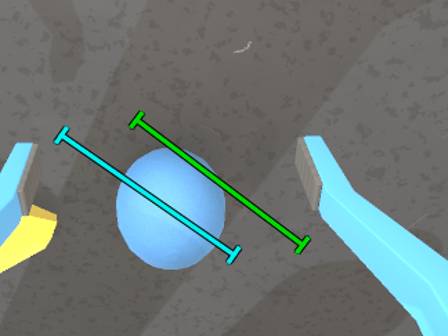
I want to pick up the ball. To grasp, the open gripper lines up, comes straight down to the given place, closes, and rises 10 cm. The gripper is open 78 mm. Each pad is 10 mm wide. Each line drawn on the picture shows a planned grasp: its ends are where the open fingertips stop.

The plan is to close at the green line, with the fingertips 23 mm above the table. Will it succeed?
No
